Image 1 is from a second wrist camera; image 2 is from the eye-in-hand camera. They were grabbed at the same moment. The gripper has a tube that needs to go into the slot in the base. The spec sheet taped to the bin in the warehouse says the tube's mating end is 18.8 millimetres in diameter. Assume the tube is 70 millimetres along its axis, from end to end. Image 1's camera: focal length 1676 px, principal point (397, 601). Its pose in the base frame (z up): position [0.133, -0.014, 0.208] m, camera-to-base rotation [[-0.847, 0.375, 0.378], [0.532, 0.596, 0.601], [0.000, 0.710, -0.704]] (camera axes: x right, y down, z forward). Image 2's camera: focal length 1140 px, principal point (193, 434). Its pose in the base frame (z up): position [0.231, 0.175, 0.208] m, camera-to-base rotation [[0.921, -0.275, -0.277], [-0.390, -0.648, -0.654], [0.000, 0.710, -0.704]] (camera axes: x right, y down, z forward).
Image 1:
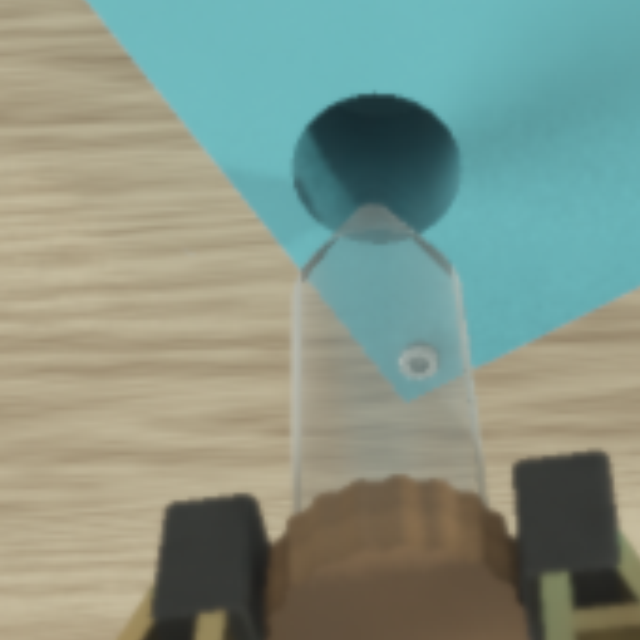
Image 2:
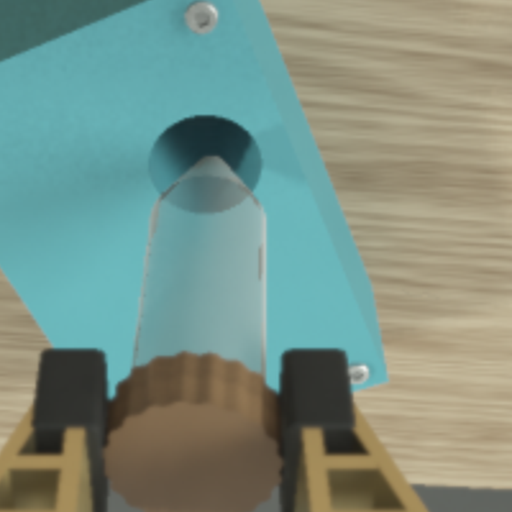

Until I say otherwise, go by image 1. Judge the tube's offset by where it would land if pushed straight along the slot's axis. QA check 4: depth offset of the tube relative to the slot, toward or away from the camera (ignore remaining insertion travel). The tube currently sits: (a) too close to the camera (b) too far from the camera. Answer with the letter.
b

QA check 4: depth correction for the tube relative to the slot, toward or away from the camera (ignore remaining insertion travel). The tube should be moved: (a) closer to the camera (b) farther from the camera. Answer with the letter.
a

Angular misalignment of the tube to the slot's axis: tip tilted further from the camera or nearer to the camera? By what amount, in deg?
1.2 degrees further

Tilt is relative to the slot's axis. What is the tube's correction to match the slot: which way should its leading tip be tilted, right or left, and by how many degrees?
Right, 2.5 degrees
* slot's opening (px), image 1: (377, 171)
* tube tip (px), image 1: (372, 221)
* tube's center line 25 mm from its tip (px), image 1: (380, 346)
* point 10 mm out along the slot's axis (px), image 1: (376, 217)
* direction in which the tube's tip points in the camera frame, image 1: [-0.04, -0.70, 0.72]
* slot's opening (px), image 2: (205, 166)
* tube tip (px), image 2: (211, 167)
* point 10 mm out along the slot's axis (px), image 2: (205, 198)
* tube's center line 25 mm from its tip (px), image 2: (206, 256)
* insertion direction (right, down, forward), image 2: [0.00, -0.71, 0.70]
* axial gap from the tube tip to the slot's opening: 5.6 mm
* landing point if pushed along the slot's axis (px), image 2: (211, 150)
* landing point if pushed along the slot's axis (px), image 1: (372, 196)
